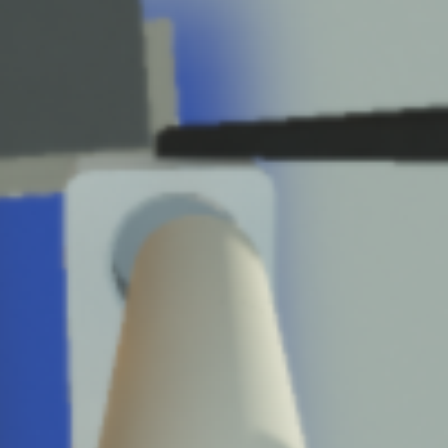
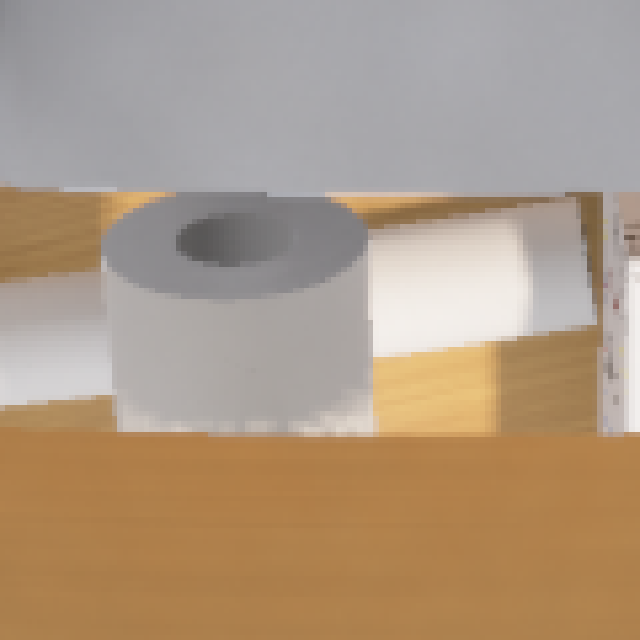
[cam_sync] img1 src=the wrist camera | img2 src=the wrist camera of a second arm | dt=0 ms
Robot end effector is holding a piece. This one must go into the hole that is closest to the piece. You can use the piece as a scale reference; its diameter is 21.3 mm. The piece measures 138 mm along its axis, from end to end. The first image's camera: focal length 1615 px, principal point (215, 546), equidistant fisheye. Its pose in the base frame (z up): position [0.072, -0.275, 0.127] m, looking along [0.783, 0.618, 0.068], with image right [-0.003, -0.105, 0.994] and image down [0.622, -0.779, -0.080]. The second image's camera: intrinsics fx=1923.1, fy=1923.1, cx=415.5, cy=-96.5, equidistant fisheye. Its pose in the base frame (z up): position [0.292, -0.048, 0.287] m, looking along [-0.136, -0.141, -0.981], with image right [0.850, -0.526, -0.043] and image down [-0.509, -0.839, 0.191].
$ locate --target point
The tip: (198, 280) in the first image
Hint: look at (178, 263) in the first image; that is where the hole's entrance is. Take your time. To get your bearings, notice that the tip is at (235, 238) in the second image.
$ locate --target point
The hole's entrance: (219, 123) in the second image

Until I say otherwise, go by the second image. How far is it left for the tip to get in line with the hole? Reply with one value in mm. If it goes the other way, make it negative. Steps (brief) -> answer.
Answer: Tip at (235, 238), hole at (219, 123)
Gap along the axis ≈ 8.8 mm
Pushed straight in, it lands at (231, 134)
Its miss has a component of 12.4 px right
Scale that way ≈ 12.73 px/mm
Offset = 12.4 / 12.73 = 1.0 mm
Answer: 1.0
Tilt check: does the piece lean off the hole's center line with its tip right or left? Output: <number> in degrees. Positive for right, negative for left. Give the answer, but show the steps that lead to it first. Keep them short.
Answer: Tip at (235, 238)
10 mm back along its center line: (241, 349)
If it were straight, that would be at (238, 352)
The difference has a component of 2.7 px right
At about 12.33 px/mm, that's 2.7 / 12.33 = 0.2 mm
Its tail end leans asin(0.2 / 10) = 1° that way, so its tip points left
Answer: -1
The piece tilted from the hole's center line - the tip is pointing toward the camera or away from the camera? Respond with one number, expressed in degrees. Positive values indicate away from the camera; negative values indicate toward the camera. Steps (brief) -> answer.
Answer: Tip at (235, 238)
10 mm back along its center line: (241, 349)
If it were straight, that would be at (238, 352)
The difference has a component of 3.3 px away from the camera
At about 5.17 px/mm, that's 3.3 / 5.17 = 0.6 mm
Its tail end leans asin(0.6 / 10) = 3° that way, so its tip points toward the camera
Answer: -3
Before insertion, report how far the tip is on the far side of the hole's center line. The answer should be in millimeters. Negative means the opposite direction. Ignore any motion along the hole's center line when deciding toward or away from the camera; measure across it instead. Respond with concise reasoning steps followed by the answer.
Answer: Tip at (235, 238), hole at (219, 123)
Gap along the axis ≈ 8.8 mm
Pushed straight in, it lands at (231, 134)
Its miss has a component of 11.1 px toward the camera
Scale that way ≈ 4.01 px/mm
Offset = 11.1 / 4.01 = 2.8 mm
Answer: -2.8
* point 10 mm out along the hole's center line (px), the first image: (182, 274)
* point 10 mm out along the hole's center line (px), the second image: (222, 240)
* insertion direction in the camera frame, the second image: [0.00, -0.98, -0.20]
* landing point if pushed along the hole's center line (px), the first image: (194, 270)
